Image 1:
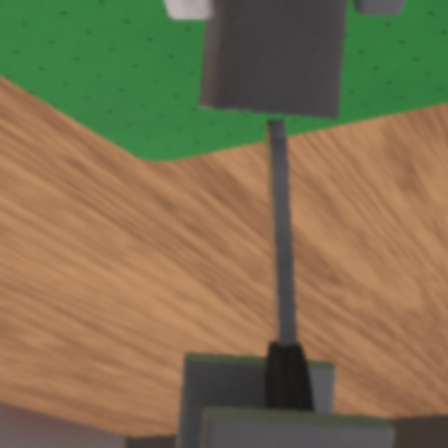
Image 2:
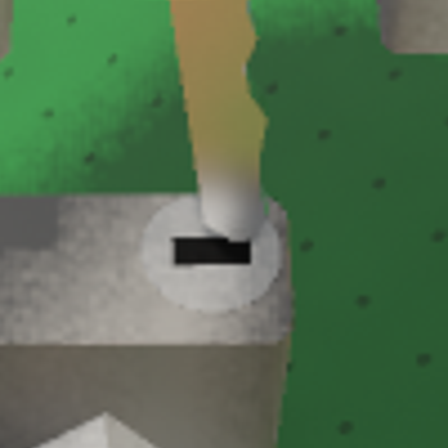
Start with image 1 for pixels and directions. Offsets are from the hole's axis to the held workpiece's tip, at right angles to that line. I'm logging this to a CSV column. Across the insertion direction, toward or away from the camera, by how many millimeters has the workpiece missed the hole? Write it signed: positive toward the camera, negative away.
-3.2
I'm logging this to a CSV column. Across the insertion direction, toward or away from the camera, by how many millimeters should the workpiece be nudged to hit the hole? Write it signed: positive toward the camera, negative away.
3.2
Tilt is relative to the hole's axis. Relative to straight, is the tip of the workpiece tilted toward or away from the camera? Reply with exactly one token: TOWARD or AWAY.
AWAY
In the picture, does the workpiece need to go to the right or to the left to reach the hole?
It needs to go to the left.
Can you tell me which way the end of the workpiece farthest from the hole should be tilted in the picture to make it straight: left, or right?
Left
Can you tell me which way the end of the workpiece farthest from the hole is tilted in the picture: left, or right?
Right
